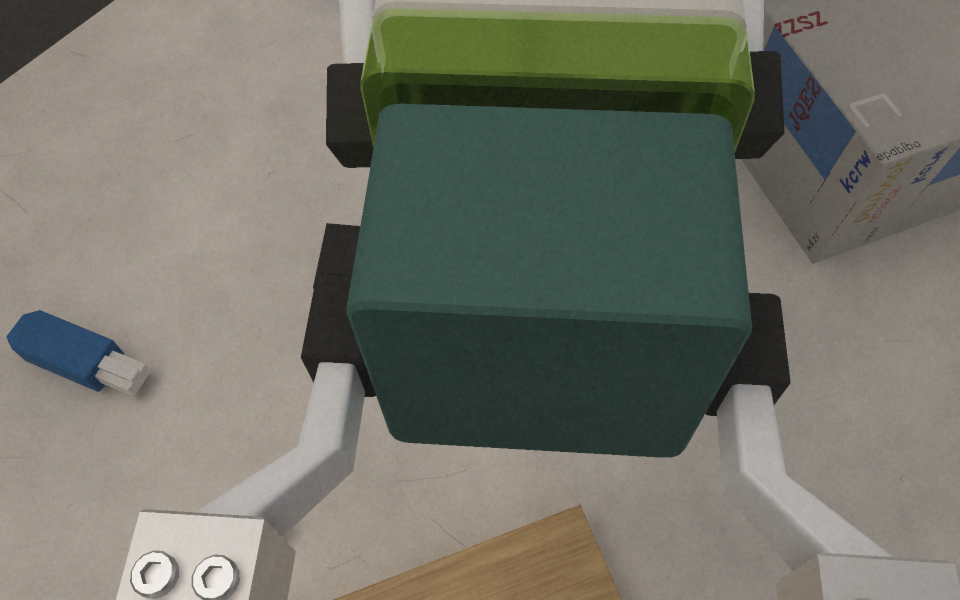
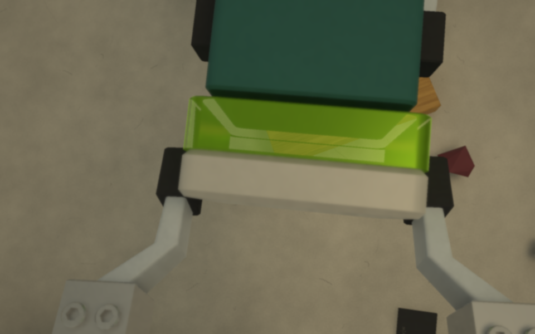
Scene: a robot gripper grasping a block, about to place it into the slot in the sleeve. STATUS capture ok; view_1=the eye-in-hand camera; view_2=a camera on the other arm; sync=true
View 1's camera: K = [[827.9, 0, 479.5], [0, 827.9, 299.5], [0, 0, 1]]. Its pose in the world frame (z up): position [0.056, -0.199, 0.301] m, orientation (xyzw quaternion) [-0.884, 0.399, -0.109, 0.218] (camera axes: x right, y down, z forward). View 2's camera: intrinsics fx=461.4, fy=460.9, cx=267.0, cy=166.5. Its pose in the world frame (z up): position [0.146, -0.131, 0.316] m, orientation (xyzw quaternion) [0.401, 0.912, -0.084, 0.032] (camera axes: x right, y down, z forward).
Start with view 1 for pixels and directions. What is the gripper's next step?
It's lined up and straight, so push it straight in.
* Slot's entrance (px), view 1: x=547, y=196
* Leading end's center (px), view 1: x=546, y=209
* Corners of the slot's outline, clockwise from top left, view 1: x=375, y=82, x=739, y=94, x=674, y=280, x=411, y=268
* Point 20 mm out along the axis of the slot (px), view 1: x=543, y=296
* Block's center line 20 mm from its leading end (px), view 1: x=542, y=311
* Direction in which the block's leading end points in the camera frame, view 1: [0.07, -0.87, 0.48]
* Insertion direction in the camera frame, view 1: [0.07, -0.87, 0.48]
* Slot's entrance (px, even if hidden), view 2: x=307, y=127
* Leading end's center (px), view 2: x=308, y=118
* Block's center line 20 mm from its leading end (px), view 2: x=314, y=53
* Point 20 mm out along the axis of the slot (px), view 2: x=313, y=62
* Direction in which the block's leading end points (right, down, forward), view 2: [-0.10, 0.99, -0.10]
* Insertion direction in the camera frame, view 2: [-0.10, 0.99, -0.10]
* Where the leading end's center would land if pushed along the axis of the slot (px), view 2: x=307, y=127
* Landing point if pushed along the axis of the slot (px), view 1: x=547, y=196
